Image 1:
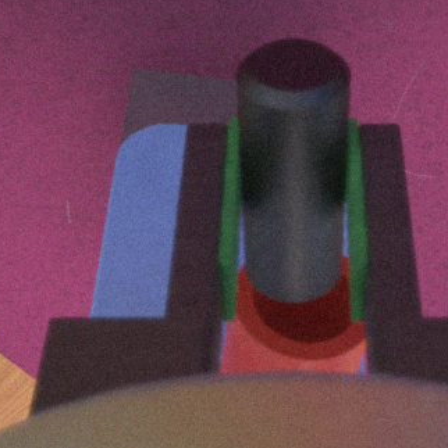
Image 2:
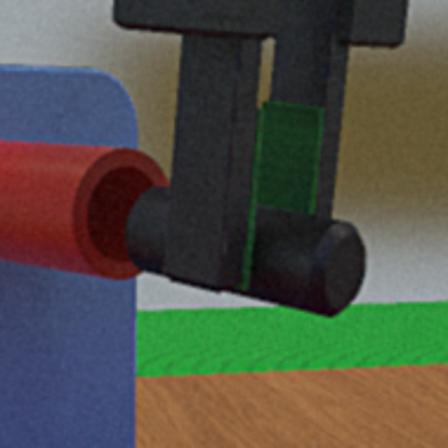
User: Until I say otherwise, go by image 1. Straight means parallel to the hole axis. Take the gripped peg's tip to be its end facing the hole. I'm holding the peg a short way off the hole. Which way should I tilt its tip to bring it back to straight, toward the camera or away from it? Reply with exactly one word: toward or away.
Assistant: away

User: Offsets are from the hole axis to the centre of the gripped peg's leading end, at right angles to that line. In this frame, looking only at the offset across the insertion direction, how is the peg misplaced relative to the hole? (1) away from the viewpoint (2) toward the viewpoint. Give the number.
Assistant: 1

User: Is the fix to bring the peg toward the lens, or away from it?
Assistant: Toward the lens, 1.6 mm.

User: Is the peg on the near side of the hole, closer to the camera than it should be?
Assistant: No

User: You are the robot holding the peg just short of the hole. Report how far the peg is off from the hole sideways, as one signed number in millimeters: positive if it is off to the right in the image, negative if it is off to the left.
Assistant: -2.5 mm

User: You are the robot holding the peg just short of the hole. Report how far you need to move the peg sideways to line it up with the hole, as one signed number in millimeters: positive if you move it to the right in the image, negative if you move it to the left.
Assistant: +2.5 mm

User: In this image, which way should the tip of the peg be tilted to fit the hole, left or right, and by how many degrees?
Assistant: Left, 9 degrees

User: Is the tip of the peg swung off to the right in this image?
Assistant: Yes.
